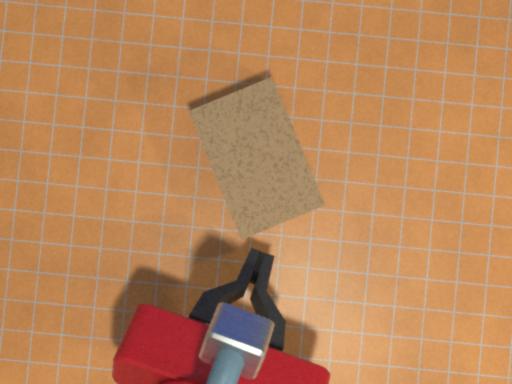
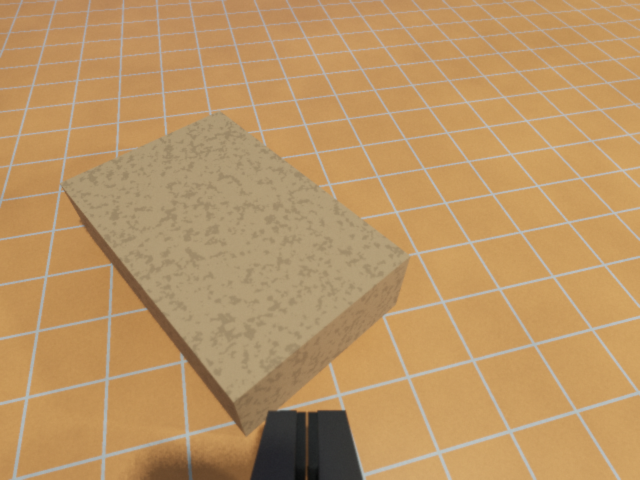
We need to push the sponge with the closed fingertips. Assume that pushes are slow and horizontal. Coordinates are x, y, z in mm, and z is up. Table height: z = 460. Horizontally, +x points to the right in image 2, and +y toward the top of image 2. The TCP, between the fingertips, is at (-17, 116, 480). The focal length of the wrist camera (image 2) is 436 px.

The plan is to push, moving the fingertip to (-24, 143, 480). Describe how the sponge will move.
It slides along with almost no turn.

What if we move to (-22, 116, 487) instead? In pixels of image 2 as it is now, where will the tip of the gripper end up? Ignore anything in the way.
(279, 435)
